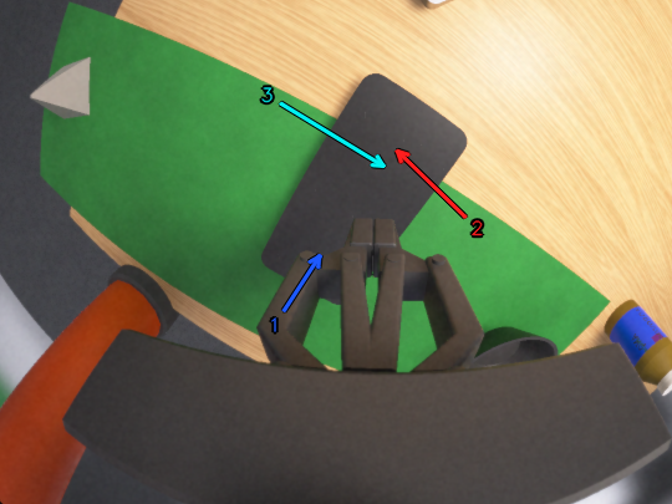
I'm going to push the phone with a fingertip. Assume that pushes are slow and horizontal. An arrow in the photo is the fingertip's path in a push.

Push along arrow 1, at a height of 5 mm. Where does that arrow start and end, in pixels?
From [284, 310] to [319, 256]

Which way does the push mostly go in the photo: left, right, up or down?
up

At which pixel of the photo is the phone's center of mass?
[354, 203]

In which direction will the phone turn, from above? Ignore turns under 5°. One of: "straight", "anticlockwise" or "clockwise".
straight
